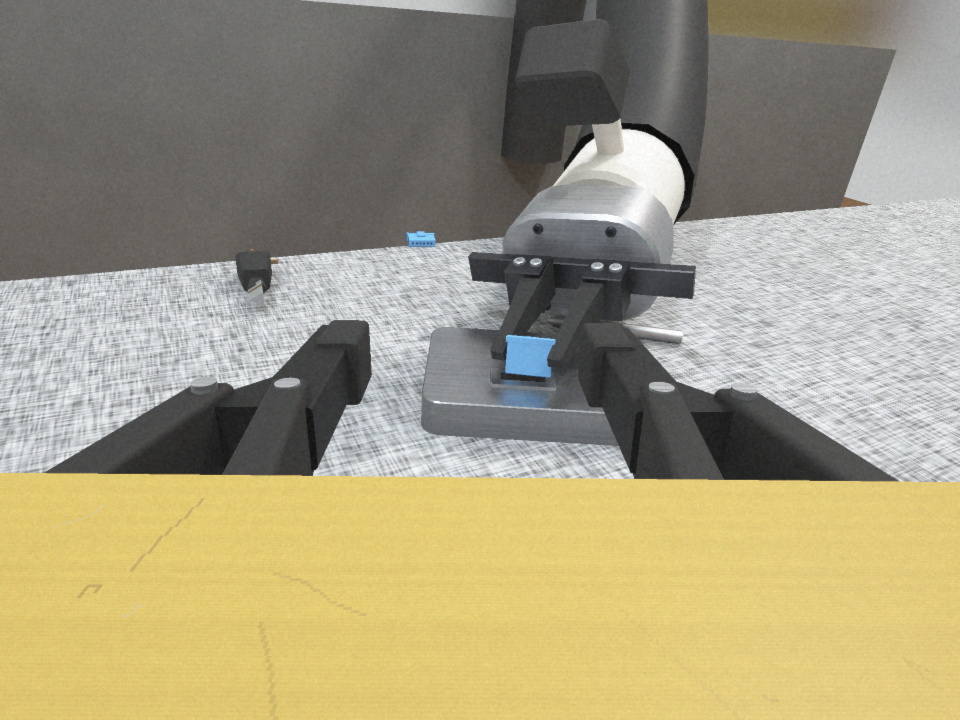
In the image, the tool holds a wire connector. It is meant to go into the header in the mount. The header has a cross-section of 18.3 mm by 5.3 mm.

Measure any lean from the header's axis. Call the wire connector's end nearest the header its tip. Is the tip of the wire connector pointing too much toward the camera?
Yes
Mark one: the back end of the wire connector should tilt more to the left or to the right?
right
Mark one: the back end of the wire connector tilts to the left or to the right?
left
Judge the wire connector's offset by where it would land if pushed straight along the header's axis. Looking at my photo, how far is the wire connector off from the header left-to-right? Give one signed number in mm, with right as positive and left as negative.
+1.9 mm
